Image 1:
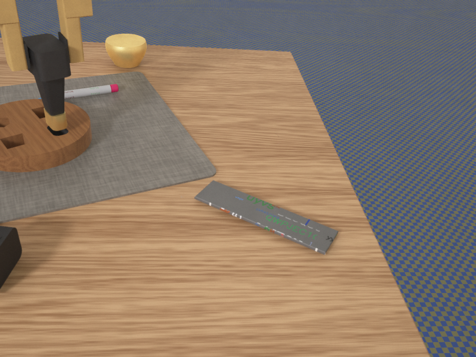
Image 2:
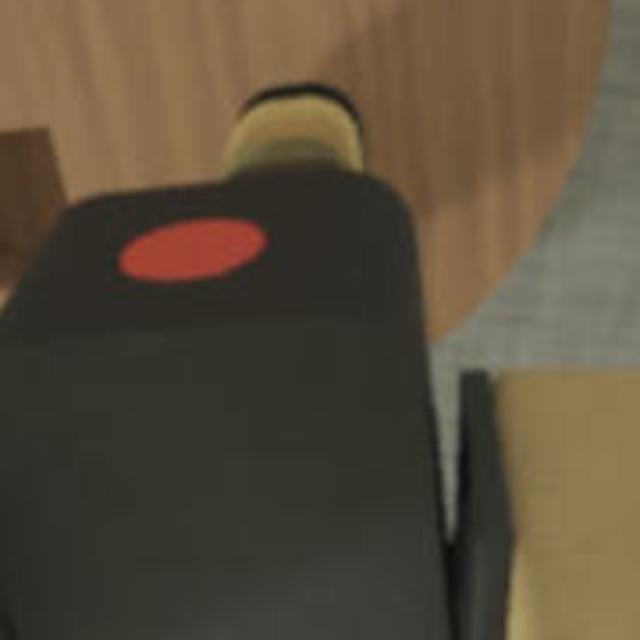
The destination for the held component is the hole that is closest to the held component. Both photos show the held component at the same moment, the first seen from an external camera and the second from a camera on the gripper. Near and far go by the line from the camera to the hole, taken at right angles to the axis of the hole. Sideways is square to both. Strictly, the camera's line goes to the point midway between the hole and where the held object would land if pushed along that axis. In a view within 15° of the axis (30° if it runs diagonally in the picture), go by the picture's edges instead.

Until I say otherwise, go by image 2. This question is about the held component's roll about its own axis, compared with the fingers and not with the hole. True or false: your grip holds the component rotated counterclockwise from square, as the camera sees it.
True

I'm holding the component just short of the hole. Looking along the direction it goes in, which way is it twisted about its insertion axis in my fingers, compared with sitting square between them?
Counterclockwise
